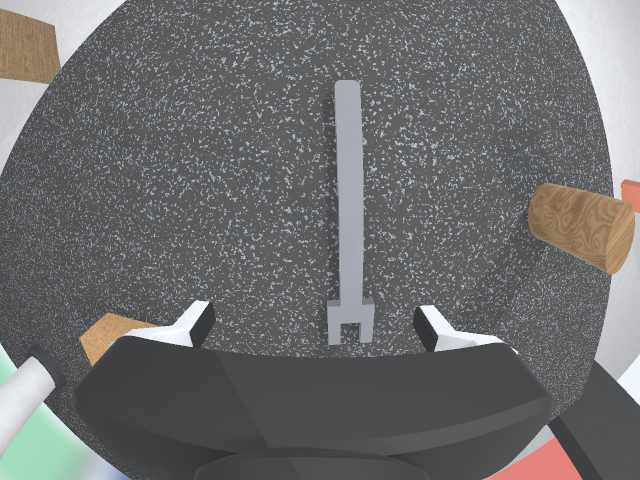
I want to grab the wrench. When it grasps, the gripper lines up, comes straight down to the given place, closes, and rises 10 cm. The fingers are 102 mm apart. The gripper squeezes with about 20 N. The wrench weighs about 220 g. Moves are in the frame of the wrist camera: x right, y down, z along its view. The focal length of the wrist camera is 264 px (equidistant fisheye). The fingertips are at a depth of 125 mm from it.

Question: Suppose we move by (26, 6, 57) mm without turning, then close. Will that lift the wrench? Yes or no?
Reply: Yes

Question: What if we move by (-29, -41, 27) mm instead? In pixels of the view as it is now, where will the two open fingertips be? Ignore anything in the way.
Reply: (187, 232) and (351, 235)

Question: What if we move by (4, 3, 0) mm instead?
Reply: (222, 318) and (420, 320)
